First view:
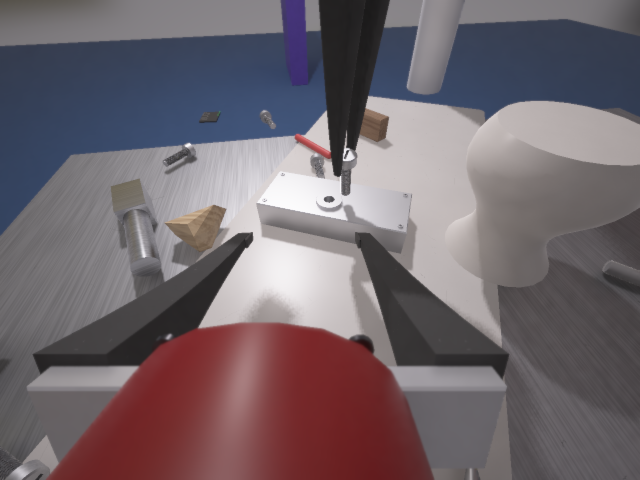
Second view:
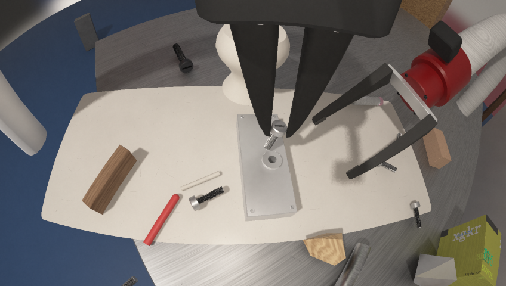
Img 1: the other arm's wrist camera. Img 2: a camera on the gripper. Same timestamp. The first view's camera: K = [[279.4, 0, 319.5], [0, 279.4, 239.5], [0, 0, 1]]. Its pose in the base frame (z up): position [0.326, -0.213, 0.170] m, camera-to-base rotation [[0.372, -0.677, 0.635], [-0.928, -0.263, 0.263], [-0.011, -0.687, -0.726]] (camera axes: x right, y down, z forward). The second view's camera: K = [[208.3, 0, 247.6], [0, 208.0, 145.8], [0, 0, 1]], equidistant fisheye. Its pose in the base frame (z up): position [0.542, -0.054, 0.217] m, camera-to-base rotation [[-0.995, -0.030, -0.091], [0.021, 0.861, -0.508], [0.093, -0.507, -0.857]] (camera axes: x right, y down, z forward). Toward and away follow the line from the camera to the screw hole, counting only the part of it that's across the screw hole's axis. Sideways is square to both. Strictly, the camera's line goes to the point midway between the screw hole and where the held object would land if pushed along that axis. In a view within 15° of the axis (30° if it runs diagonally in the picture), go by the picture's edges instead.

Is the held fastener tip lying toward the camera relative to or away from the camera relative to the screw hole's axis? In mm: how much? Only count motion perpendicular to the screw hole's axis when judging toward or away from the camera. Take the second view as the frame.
8.8 mm away
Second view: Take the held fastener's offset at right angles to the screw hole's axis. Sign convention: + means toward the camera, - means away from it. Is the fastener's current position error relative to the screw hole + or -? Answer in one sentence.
The error is -.
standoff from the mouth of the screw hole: 6.0 mm
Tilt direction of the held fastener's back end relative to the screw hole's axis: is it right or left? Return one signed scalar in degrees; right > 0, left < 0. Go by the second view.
8
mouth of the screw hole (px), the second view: (272, 159)
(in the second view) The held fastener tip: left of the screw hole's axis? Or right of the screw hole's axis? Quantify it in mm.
9.6 mm left
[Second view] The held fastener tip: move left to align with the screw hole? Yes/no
no
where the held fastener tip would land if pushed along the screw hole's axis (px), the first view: (345, 198)
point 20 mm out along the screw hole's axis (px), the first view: (329, 178)
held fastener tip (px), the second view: (267, 146)
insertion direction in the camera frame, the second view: [-0.09, 0.51, 0.86]
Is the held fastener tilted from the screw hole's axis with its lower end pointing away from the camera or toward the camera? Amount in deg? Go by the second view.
4 deg toward
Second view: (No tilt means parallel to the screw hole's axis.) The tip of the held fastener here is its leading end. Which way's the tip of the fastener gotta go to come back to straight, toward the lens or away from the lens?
Away
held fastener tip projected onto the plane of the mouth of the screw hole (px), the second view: (266, 149)
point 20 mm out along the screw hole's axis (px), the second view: (276, 149)
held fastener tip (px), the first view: (345, 192)
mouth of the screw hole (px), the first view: (329, 199)
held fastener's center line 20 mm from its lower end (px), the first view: (345, 173)
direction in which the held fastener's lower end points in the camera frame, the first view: [0.06, 0.58, 0.82]
